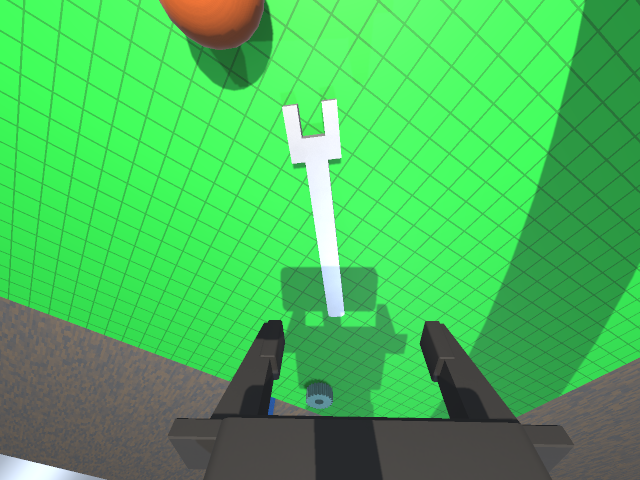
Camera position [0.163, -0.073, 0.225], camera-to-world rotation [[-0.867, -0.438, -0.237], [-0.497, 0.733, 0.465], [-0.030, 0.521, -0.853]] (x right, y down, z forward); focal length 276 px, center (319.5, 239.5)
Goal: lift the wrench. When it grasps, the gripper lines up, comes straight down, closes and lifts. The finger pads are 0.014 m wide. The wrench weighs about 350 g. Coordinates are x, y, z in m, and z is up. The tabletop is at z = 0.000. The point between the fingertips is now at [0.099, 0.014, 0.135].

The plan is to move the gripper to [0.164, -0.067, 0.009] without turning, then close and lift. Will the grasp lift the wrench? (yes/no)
no

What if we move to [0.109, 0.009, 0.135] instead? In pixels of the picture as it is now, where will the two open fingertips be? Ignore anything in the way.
[268, 317] and [411, 317]

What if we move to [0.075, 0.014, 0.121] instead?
[325, 327] and [449, 328]

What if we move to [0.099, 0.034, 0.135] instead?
[266, 354] and [395, 355]

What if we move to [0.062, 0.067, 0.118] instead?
[302, 378] and [403, 380]

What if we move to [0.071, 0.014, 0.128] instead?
[333, 341] and [460, 342]

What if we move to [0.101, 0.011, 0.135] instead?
[281, 325] and [421, 326]

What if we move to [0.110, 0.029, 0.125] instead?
[254, 326] and [379, 327]

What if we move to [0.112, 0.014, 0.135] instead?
[259, 321] and [399, 322]
